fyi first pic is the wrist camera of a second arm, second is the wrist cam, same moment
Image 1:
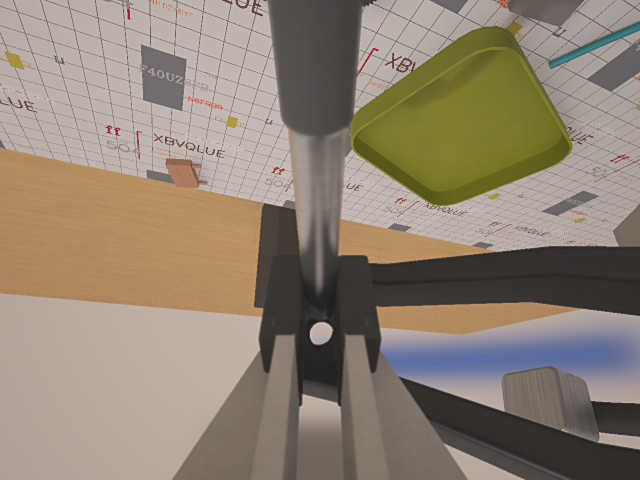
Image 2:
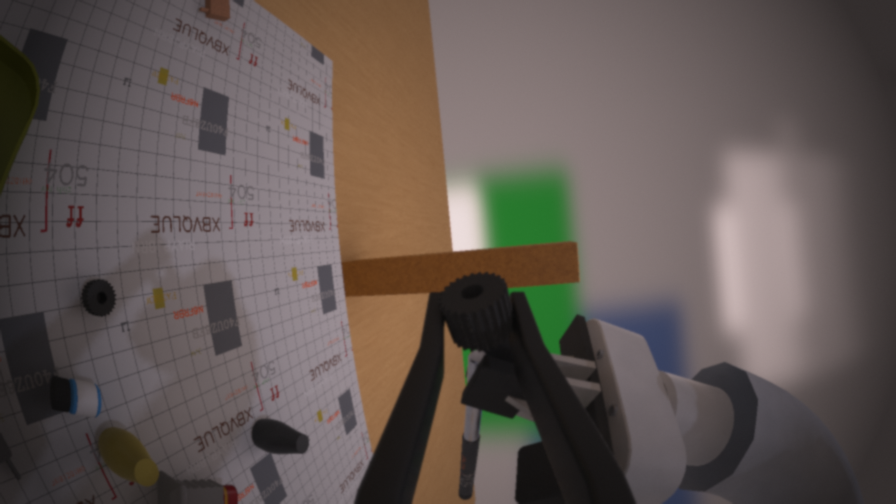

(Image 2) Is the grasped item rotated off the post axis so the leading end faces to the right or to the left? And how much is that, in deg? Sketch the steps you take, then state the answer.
Leading end at (483, 328)
10 mm back along its center line: (477, 308)
If it were straight, that would be at (484, 307)
The difference has a component of 7.5 px to the left
At about 2.72 px/mm, that's 7.5 / 2.72 = 2.8 mm
Its back end leans asin(2.8 / 10) = 16° that way, so its leading end points to the right
=> 16 degrees right
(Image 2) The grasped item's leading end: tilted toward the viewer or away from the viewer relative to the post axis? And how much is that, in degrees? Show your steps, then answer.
Leading end at (483, 328)
10 mm back along its center line: (477, 308)
If it were straight, that would be at (484, 307)
The difference has a component of 0.7 px toward the viewer
At about 1.6 px/mm, that's 0.7 / 1.6 = 0.4 mm
Its back end leans asin(0.4 / 10) = 2° that way, so its leading end points away from the viewer
=> 2 degrees away
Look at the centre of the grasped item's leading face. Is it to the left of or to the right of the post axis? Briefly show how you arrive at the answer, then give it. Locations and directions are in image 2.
Leading end at (483, 328), post at (478, 356)
Gap along the axis ≈ 14.3 mm
Pushed straight on, it lands at (481, 355)
Its miss has a component of 2.8 px to the right
Scale that way ≈ 2.45 px/mm
Offset = 2.8 / 2.45 = 1.1 mm
=> right
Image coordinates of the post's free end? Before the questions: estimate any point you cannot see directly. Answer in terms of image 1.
(320, 307)
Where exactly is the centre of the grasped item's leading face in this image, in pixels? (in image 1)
(318, 330)
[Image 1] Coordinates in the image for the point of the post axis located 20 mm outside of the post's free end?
(320, 333)
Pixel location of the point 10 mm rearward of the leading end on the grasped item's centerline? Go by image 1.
(320, 332)
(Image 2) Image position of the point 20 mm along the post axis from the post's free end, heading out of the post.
(481, 317)
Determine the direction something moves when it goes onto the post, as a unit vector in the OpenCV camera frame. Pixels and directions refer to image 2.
[0.00, 0.89, 0.45]
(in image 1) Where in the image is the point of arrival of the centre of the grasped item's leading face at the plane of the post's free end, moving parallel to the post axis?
(317, 311)
